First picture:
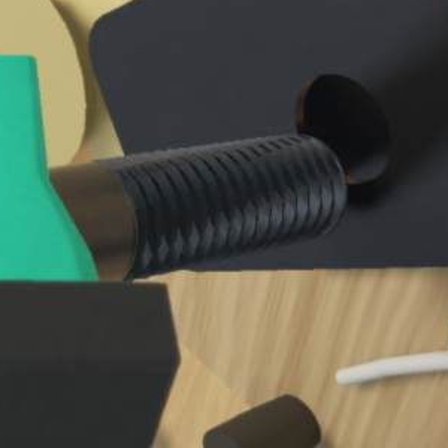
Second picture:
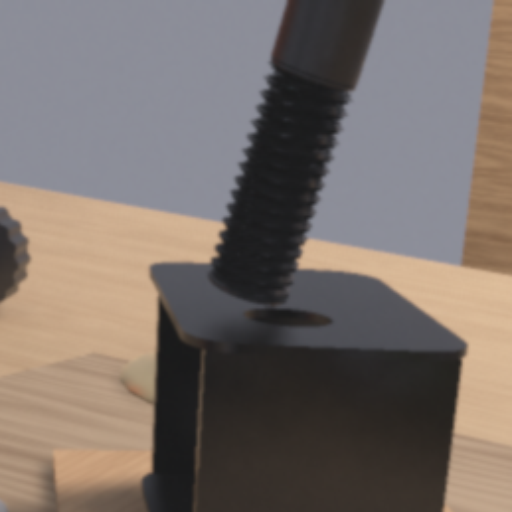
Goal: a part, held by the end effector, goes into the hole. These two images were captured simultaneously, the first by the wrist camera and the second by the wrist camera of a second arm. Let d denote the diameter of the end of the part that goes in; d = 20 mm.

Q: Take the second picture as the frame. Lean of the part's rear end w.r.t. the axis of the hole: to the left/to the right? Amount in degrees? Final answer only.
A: Right, 13°
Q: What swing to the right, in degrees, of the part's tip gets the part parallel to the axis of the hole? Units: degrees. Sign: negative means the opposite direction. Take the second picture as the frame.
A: 13
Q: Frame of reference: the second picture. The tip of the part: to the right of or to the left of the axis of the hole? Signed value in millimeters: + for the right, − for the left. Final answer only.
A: -9.9
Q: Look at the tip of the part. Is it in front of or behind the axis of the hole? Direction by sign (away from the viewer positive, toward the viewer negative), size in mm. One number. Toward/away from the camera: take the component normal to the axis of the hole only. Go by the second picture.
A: 7.1
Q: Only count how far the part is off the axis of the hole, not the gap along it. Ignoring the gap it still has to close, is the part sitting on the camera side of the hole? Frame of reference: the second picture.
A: No
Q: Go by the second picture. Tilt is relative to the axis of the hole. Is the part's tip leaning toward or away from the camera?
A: It's leaning away from the camera.
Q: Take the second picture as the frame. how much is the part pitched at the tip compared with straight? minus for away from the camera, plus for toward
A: -6°
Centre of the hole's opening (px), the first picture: (340, 129)
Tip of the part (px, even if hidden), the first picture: (303, 186)
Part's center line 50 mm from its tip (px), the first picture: (92, 224)
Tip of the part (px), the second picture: (246, 289)
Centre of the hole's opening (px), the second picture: (288, 317)
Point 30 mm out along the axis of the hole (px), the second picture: (298, 180)
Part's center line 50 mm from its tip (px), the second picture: (313, 71)
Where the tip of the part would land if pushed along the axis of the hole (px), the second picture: (245, 307)
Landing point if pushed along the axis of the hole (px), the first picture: (319, 178)
